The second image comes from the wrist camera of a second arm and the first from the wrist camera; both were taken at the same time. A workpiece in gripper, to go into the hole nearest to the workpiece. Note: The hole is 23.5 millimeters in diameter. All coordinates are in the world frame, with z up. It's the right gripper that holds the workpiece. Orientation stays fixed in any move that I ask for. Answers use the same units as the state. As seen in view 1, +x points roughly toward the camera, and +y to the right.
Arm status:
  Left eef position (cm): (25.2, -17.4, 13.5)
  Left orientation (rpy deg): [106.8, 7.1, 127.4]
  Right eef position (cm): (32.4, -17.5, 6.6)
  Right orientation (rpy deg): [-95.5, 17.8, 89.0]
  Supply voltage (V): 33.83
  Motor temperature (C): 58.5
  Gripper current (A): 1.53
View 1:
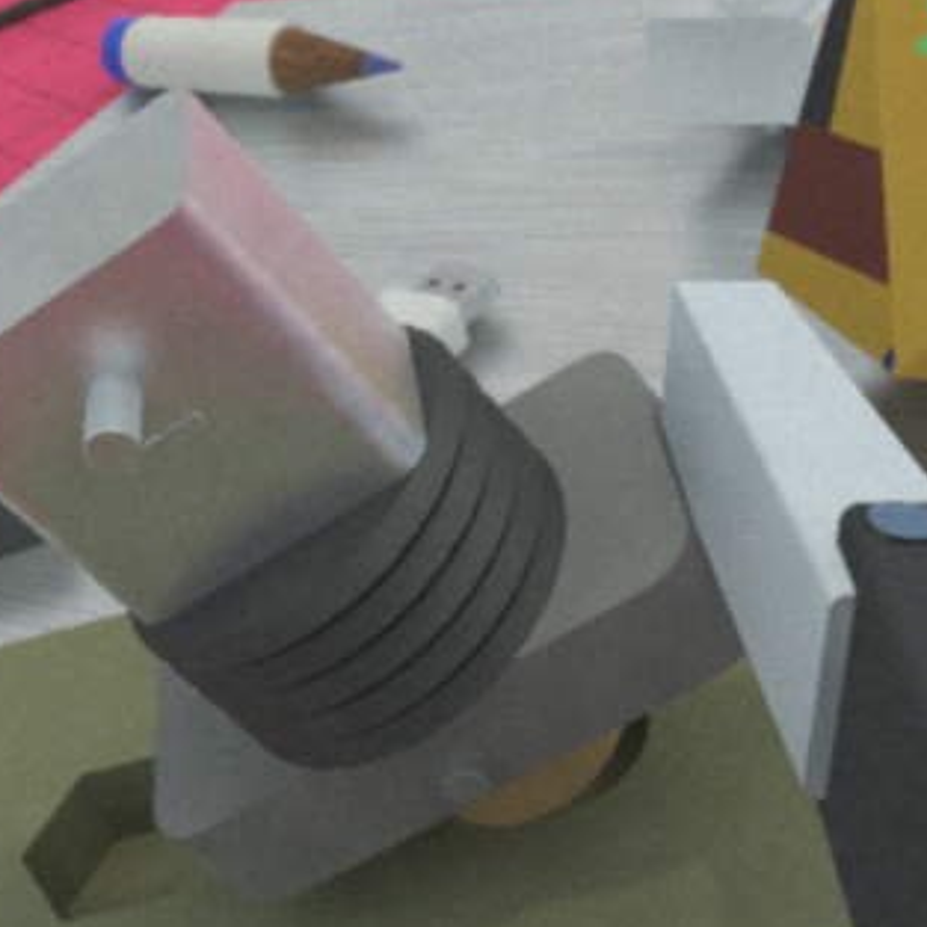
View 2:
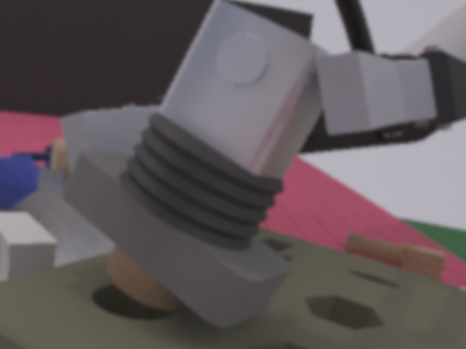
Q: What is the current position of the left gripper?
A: (25.2, -17.4, 13.5)
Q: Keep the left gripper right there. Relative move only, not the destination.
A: (0.0, 0.0, 0.0)
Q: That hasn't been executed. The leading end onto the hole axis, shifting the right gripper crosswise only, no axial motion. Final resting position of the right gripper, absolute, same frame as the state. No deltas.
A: (32.1, -17.5, 6.6)
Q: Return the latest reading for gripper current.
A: 1.53 A
